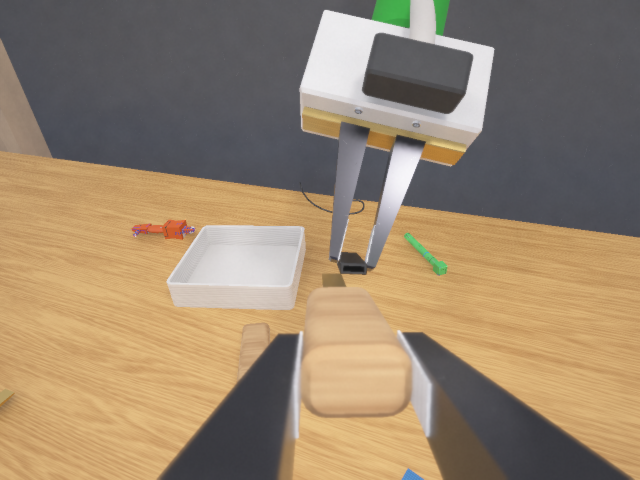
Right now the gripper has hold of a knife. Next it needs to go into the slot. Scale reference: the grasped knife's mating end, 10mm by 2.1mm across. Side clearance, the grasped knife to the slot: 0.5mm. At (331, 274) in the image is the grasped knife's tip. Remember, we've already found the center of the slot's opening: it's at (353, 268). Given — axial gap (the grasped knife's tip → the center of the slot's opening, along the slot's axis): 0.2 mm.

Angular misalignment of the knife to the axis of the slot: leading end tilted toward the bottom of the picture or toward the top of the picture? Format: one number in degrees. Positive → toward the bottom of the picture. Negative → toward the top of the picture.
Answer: 0

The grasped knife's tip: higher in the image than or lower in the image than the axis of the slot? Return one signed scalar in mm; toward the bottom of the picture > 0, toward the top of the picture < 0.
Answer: 2.9
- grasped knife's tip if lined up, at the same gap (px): (353, 268)
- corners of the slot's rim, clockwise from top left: (343, 265), (364, 266), (364, 272), (343, 271)
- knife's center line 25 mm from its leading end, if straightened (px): (333, 284)

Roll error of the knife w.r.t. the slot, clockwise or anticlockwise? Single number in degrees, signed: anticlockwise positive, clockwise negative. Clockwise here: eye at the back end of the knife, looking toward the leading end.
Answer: 3

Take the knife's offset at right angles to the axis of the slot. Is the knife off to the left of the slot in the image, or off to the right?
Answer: It's off to the left.

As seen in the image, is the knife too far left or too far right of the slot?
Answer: Too far left
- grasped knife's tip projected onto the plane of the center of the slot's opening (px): (331, 274)
